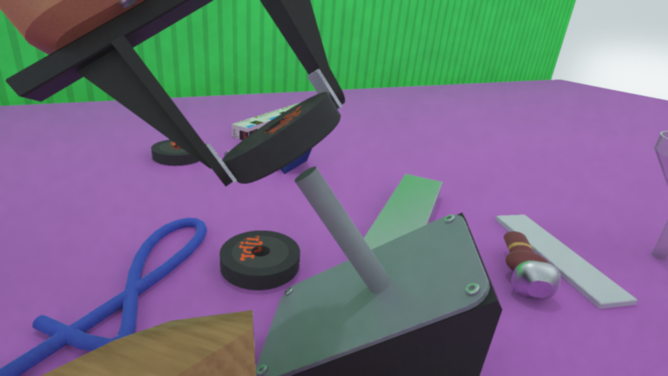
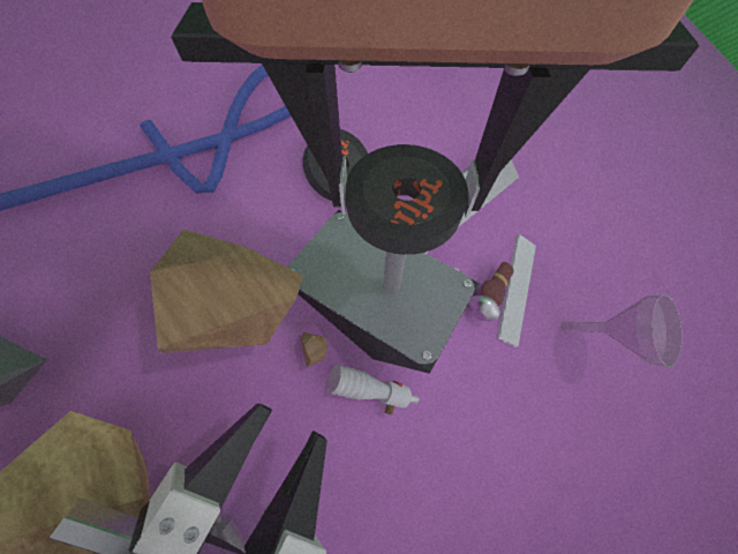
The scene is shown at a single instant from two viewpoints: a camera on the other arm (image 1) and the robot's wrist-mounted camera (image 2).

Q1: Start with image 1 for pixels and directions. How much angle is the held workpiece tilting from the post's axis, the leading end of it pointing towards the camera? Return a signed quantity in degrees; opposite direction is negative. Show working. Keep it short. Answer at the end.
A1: If it were straight, the held workpiece would be seen about 81° from end-on
It's seen about 80° from end-on
Its tail end leans 81 - 80 = 1° nearer to the camera, so its leading end points further from the camera
Answer: -1

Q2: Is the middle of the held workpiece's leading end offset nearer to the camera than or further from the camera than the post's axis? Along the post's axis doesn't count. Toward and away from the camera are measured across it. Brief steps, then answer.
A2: Image 1: leading end at (289, 148), post at (305, 173)
Image 2: leading end at (404, 206), post at (399, 227)
Let g be the gap along the axis, d the offset away from image 1's camera, and s the offset to the right in image 1
s ≈ 0.5 mm
In image 1 it looks 10.9 mm out along the axis: 0.97 g + 0.23 d = 10.9
In image 2 it looks 8.4 mm out along the axis: 0.59 g + 0.8 d - 0.04 s = 8.4
Solving: g = 10.6 mm, d = 2.7 mm
Answer: further

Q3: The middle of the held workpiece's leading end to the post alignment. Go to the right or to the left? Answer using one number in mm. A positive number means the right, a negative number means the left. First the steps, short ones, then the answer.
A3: Leading end at (289, 148), post at (305, 173)
Gap along the axis ≈ 10.6 mm
Pushed straight on, it lands at (305, 171)
Its miss has a component of 1.3 px to the right
Scale that way ≈ 2.66 px/mm
Offset = 1.3 / 2.66 = 0.5 mm
Answer: -0.5
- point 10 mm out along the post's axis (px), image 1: (290, 151)
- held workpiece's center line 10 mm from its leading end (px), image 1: (274, 125)
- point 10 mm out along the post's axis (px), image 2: (401, 212)
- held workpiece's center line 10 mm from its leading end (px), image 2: (406, 188)
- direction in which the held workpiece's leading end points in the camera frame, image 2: [0.00, 0.44, 0.90]
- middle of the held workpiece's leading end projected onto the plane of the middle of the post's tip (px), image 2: (401, 222)

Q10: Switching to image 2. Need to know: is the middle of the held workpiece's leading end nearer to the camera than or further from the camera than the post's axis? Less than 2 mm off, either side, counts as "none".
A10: further

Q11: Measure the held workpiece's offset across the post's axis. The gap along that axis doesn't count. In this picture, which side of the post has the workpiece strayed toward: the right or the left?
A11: It has strayed toward the right.
